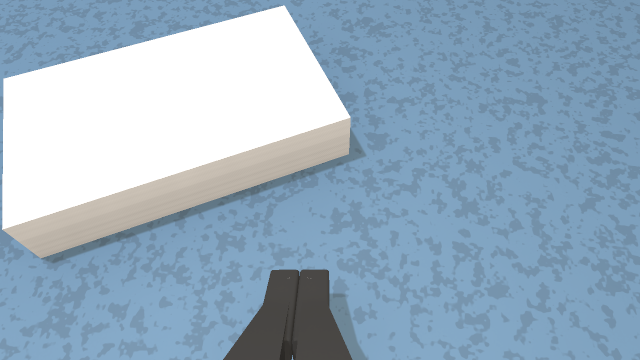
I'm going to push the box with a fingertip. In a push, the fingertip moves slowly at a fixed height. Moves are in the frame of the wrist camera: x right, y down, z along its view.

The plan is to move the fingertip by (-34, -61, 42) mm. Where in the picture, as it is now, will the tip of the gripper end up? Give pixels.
(222, 111)

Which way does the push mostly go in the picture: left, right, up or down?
up

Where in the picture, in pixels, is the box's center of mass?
(177, 116)

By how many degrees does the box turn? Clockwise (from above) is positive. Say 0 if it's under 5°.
-13
